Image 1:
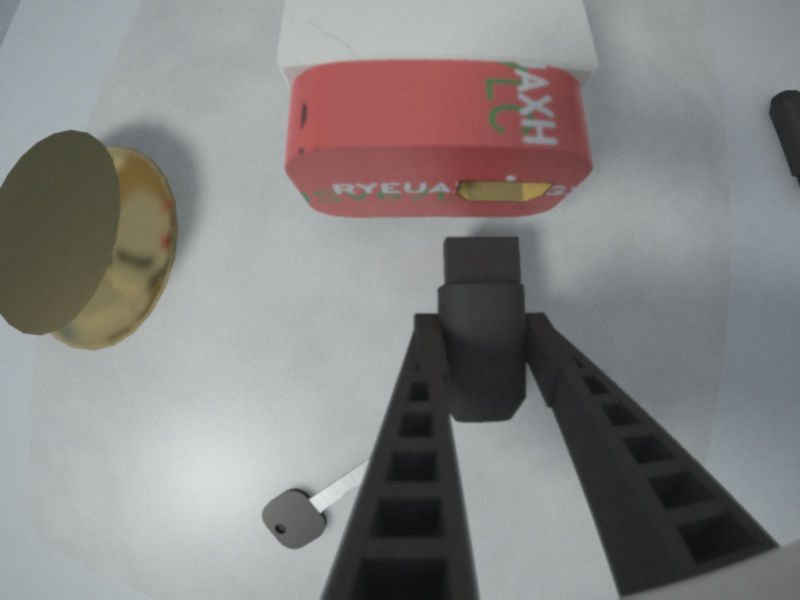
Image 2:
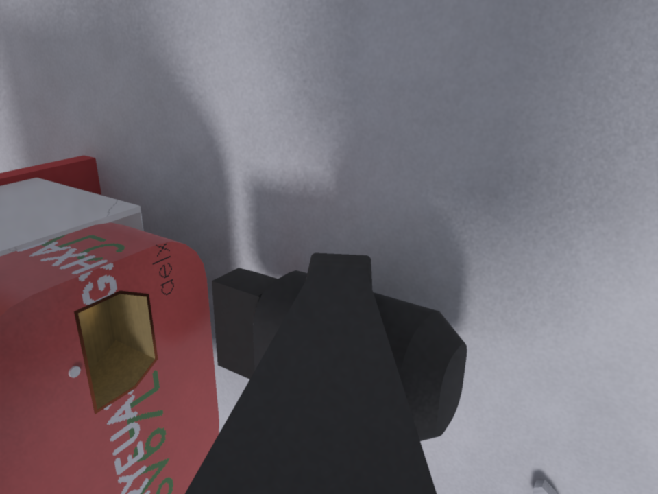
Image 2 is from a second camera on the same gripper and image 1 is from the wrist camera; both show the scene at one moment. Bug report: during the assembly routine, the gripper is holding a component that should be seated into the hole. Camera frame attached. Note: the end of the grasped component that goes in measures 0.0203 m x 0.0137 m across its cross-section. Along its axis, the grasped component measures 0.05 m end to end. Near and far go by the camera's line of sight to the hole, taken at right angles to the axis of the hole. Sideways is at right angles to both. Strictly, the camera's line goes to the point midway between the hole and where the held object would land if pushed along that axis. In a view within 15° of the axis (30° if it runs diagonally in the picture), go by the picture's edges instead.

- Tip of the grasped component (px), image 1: [478, 241]
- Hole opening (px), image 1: [501, 192]
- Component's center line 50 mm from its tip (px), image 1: [482, 418]
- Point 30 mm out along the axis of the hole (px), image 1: [507, 319]
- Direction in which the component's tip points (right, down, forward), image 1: [-0.01, -1.00, 0.10]
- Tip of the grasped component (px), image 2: [235, 311]
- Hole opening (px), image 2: [121, 345]
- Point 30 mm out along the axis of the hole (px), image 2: [240, 402]
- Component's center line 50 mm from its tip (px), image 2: [451, 389]
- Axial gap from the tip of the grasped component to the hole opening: 7 mm
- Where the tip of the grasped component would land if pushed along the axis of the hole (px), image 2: [213, 302]
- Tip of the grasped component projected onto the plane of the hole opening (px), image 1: [477, 218]
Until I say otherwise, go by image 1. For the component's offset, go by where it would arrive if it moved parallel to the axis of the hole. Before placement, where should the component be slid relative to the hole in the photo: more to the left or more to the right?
It should be slid more to the right.
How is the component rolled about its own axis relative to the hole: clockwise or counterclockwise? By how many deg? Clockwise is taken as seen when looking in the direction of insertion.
Clockwise, 1°
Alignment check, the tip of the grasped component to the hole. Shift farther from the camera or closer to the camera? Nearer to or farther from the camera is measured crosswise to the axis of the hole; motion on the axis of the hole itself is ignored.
Closer
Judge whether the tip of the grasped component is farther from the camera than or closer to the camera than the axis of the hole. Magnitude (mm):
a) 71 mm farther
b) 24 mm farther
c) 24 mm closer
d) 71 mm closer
b
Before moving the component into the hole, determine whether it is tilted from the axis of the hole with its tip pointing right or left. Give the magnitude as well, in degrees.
Left, 1°
